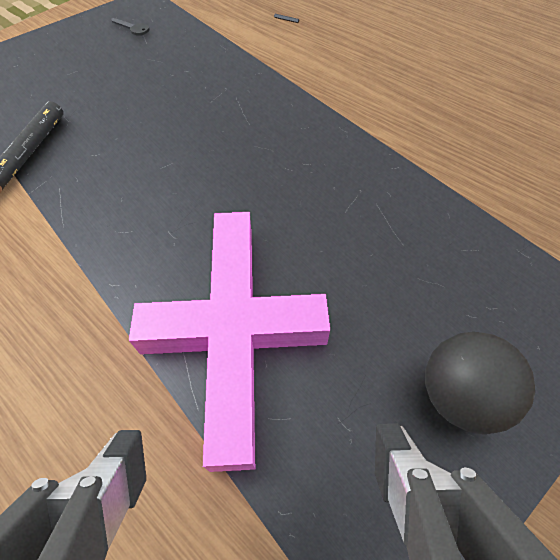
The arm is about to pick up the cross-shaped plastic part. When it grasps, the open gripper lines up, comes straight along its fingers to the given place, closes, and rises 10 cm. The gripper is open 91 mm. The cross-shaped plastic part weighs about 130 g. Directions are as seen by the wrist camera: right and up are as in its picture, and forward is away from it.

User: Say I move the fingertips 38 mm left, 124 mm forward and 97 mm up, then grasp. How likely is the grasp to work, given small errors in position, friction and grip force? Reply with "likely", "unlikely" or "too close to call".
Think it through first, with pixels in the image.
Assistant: Open fingertips: (149, 239) and (279, 236)
Their height above the table: 20 mm
Way in: clear.
The fingers overlap it by 13 mm from their tips.
Width at the pads: 27 mm
Once gripped, the pads press on it about 10° from head-on.
Weight: about 130 g
Center of mass: (232, 324)
The pads can hold that.
Answer: likely
